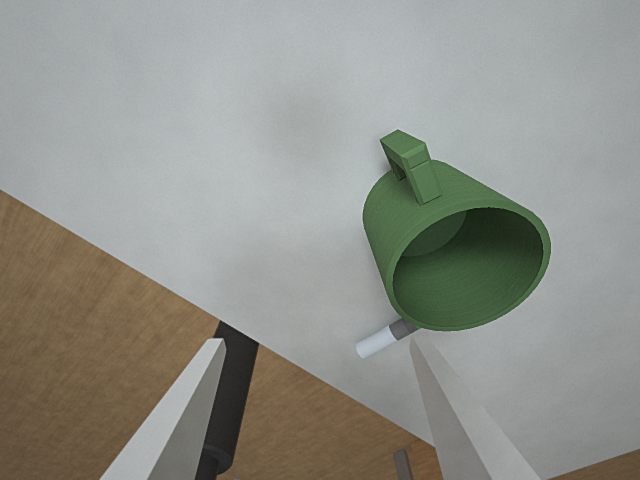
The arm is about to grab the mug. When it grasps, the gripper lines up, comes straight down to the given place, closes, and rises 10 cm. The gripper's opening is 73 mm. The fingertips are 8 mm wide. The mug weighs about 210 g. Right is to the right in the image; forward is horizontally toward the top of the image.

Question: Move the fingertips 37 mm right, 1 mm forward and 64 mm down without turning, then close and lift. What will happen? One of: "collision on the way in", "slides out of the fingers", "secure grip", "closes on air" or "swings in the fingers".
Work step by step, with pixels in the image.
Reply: Open fingertips: (318, 253) and (440, 252)
Their height above the table: 55 mm
Way in: clear.
The fingers overlap it by 25 mm from their tips.
Width at the pads: 4 mm
Once gripped, the pads press on it head-on.
Weight: about 210 g
Center of mass: (428, 226), 37 mm horizontally from the middle of where it's gripped
The pads can hold that.
Answer: secure grip

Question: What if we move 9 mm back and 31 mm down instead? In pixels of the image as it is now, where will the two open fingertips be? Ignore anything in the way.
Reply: (246, 305) and (388, 303)
